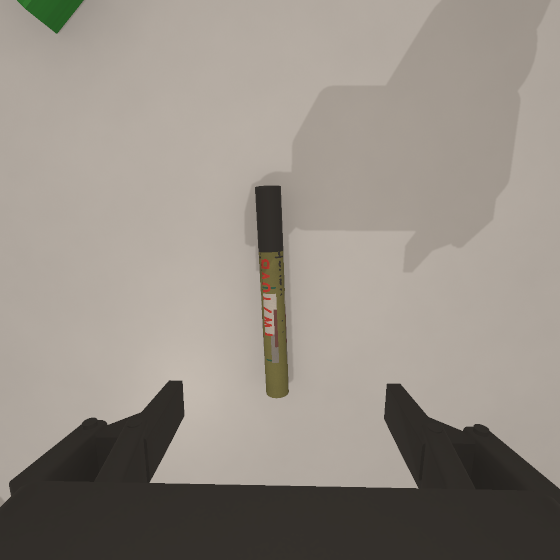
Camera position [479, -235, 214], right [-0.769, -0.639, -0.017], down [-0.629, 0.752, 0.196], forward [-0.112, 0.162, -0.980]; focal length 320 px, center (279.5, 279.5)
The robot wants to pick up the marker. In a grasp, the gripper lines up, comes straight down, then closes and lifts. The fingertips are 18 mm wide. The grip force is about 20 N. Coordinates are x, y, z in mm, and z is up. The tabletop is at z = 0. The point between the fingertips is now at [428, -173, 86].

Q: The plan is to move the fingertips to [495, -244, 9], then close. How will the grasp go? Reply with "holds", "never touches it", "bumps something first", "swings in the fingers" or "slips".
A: holds

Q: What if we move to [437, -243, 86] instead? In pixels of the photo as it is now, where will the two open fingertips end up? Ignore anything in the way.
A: [266, 267] and [488, 269]

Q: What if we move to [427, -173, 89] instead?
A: [184, 405] and [390, 408]

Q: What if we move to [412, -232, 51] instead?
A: [295, 303] and [465, 305]

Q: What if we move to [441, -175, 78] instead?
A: [169, 370] and [361, 373]

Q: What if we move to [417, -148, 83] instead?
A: [174, 445] and [364, 448]

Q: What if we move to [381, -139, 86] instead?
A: [220, 506] and [408, 509]
